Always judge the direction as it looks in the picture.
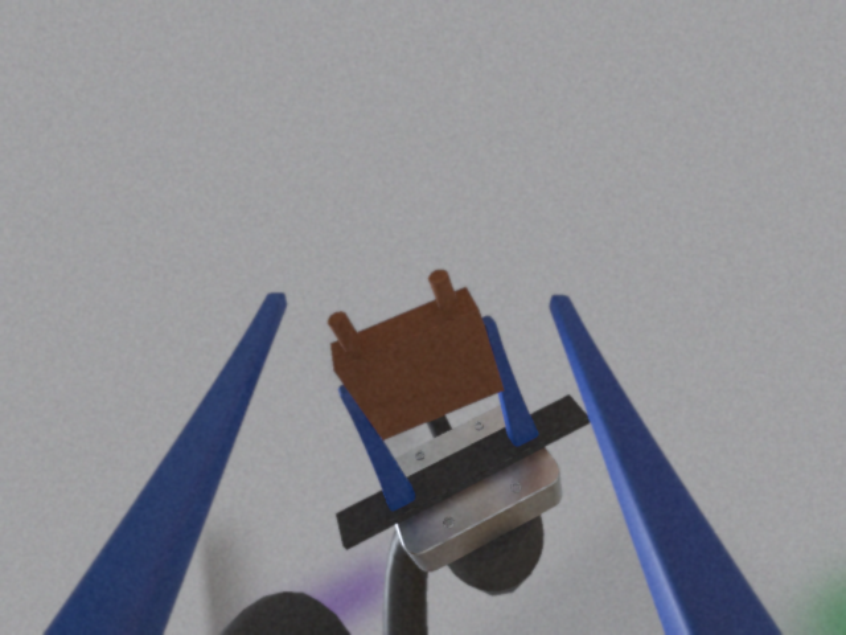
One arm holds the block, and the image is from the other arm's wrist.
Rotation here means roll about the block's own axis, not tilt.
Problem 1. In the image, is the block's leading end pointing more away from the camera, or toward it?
toward
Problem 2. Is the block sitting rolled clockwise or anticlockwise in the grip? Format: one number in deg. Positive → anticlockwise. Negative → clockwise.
-7
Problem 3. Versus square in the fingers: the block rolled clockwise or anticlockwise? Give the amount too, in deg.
7° clockwise
